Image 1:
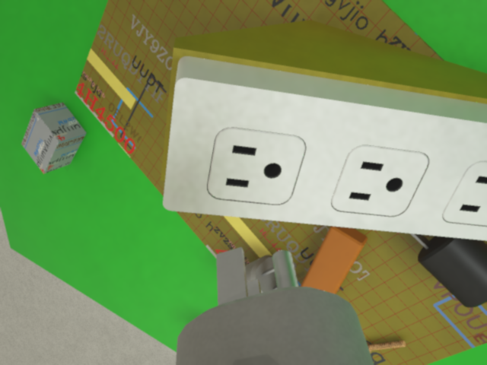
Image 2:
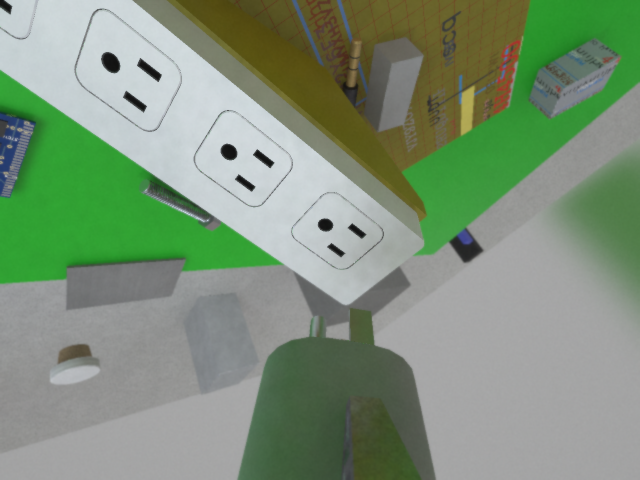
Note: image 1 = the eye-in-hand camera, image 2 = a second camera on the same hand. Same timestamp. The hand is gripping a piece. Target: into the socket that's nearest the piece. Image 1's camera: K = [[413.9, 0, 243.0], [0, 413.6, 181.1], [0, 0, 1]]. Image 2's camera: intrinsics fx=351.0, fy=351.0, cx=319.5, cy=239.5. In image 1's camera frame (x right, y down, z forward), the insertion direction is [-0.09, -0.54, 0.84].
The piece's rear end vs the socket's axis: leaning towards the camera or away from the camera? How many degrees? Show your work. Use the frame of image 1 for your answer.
If it were straight, the piece would be seen about 45° from end-on
It's seen about 49° from end-on
Its rear end leans 49 - 45 = 4° away from the camera, so its leading end points towards the camera
So: 4° away

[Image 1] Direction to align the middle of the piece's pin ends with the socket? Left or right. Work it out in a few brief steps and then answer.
Leading end at (258, 262), socket at (255, 168)
Gap along the axis ≈ 44.8 mm
Pushed straight in, it lands at (242, 167)
Its miss has a component of 12.9 px left
Scale that way ≈ 2.99 px/mm
Offset = 12.9 / 2.99 = 4.3 mm
So: Right

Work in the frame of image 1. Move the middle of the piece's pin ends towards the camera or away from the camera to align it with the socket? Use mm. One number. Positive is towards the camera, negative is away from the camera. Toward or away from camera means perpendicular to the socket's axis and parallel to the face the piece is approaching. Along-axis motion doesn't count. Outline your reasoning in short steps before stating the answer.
Image 1: leading end at (258, 262), socket at (255, 168)
Image 2: leading end at (338, 323), socket at (336, 233)
Let g be the gap along the axis, d the offset away from image 1's camera, and s the offset to the right in image 1
s ≈ -4.3 mm
In image 1 it looks 22.3 mm out along the axis: 0.53 g + 0.85 d + 0.02 s = 22.3
In image 2 it looks 26.5 mm out along the axis: 0.55 g - 0.81 d - 0.2 s = 26.5
Solving: g = 44.5 mm, d = -1.4 mm
So: -1.4

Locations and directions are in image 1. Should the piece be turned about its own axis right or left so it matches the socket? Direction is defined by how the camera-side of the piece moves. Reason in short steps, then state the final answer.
Across its leading end, its midline runs from (227, 271) to (290, 252)
Matched to the socket, that would run from (225, 259) to (290, 264)
So it's rolled about 30° left
So: Right
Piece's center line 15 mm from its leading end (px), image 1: (265, 315)
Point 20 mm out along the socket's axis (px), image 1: (263, 203)
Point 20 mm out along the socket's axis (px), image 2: (332, 264)
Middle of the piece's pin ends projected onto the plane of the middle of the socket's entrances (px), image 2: (345, 240)

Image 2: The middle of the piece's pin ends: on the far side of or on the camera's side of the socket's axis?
Far side

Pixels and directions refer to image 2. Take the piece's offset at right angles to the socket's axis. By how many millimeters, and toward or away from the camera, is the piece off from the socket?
2.6 mm away from the camera.
